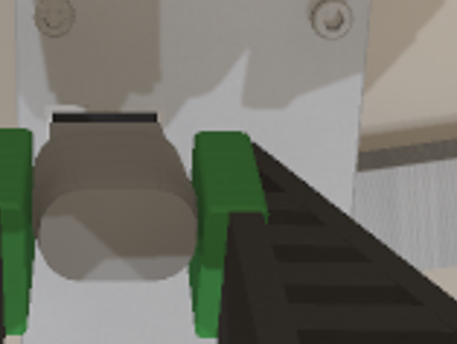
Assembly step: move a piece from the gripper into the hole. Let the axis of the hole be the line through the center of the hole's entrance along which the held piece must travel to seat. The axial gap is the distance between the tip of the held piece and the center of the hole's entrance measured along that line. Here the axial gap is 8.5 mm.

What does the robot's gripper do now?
Swing the piece's rear end 3° to the left, pivoting on its tip. Shift the piece 1 mm further from the camera. Then slide it straight in.

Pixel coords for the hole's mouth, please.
[104, 143]

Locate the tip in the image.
[104, 154]

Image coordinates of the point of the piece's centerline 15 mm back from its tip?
[111, 192]

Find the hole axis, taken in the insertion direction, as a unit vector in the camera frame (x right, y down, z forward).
[0.00, -0.29, 0.96]

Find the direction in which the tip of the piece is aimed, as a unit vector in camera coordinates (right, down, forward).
[-0.05, -0.29, 0.95]

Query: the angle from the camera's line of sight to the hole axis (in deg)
17

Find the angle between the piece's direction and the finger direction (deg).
14

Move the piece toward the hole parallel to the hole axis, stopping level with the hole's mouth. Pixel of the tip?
[104, 136]

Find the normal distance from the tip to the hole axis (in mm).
1
